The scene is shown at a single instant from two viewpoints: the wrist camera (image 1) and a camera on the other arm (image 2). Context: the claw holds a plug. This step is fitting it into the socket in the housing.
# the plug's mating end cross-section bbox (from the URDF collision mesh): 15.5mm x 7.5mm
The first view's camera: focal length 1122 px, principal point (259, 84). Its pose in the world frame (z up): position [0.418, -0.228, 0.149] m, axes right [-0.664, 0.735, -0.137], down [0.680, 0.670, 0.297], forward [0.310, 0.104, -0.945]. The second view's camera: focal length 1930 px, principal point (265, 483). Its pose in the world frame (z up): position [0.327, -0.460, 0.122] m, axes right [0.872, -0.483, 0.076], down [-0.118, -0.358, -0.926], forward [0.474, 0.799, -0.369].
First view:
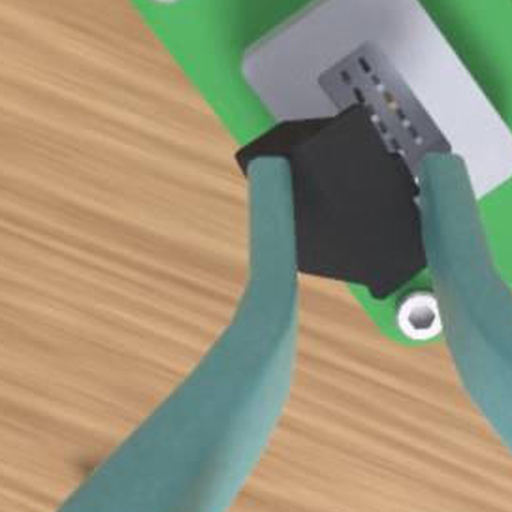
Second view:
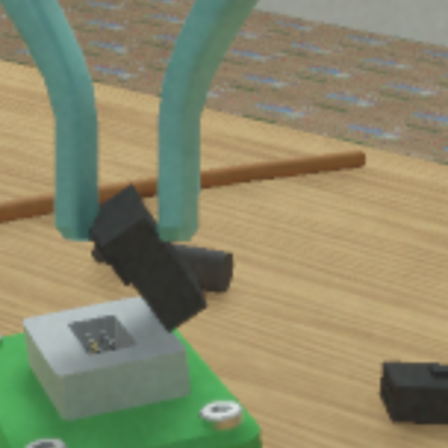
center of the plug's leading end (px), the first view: (292, 197)
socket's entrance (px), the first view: (385, 114)
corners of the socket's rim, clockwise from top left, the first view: (314, 78), (373, 36), (455, 150), (397, 190)
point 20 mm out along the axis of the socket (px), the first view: (411, 163)
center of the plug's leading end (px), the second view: (182, 303)
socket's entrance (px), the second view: (101, 334)
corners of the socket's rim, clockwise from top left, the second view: (66, 323), (114, 314), (138, 345), (88, 355)
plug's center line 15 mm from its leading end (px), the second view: (127, 228)
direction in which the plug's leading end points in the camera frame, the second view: [0.54, 0.71, 0.45]
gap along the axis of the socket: 2.0 mm
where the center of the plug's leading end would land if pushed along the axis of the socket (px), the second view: (183, 315)
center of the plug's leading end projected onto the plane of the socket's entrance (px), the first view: (291, 191)
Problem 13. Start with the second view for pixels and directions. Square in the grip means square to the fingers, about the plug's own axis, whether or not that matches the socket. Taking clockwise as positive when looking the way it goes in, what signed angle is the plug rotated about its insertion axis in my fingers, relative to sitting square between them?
-30.1°
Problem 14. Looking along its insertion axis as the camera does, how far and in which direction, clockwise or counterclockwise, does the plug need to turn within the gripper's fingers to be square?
It needs to turn 30.1° clockwise in the fingers.
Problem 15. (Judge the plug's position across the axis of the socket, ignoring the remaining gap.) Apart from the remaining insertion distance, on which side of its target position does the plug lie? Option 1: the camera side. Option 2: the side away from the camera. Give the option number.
2
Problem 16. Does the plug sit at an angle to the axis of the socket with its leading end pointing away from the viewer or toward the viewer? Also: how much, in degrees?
away, 3.9°
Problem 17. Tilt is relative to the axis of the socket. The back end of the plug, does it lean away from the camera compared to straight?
No
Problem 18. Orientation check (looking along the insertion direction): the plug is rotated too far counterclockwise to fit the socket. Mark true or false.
False
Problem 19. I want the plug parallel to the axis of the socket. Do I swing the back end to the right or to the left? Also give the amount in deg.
right, 27.4°
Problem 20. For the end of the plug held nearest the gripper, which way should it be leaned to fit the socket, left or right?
right
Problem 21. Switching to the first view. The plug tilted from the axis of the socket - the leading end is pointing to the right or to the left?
left
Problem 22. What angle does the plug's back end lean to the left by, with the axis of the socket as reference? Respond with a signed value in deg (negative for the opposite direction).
-26.7
